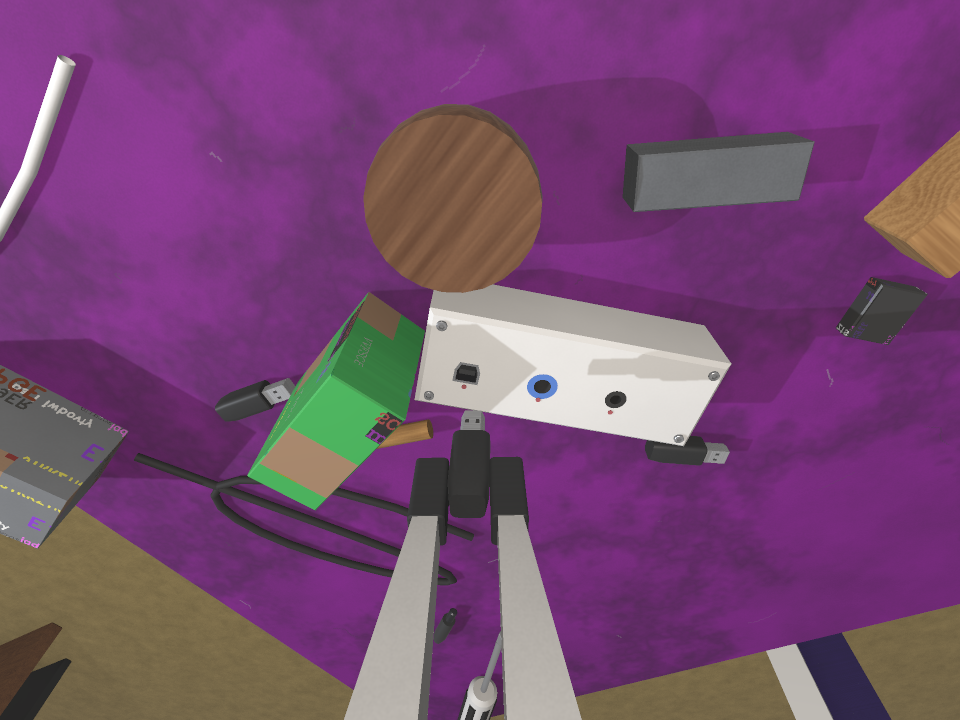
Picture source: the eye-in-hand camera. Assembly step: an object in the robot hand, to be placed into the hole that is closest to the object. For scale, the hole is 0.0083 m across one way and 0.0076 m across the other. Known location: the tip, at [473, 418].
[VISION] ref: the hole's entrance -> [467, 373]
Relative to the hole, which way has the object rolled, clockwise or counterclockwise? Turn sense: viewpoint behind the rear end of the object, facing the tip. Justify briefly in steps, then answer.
Across its tip, its midline runs from [461, 418] to [485, 418]
Matched to the hole, that would run from [462, 416] to [484, 420]
So it's rolled about 12° counterclockwise
Final answer: counterclockwise
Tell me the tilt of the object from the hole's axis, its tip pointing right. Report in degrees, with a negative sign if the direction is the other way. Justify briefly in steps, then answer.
Tip at [473, 418]
30 mm back along its center line: [468, 484]
If it were straight, that would be at [470, 484]
The difference has a component of 1.3 px left
At about 3.39 px/mm, that's 1.3 / 3.39 = 0.4 mm
Its rear end leans asin(0.4 / 30) = 1° that way, so its tip points right
Final answer: 1
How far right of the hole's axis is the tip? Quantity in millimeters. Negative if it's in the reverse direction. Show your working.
Tip at [473, 418], hole at [467, 373]
Gap along the axis ≈ 29.4 mm
Pushed straight in, it lands at [475, 369]
Its miss has a component of 8.4 px right
Scale that way ≈ 2.54 px/mm
Offset = 8.4 / 2.54 = 3.3 mm
Final answer: 3.3
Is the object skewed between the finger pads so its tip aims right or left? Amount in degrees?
right, 2°
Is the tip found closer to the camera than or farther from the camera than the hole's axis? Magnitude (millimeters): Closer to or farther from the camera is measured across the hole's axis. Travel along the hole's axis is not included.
closer, 2.0 mm
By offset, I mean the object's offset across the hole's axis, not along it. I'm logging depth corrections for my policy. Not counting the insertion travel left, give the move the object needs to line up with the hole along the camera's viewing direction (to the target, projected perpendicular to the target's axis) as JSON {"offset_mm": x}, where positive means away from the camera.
{"offset_mm": 2.0}
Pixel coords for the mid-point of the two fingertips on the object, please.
[469, 471]
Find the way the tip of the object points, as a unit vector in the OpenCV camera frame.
[0.04, -0.55, 0.83]
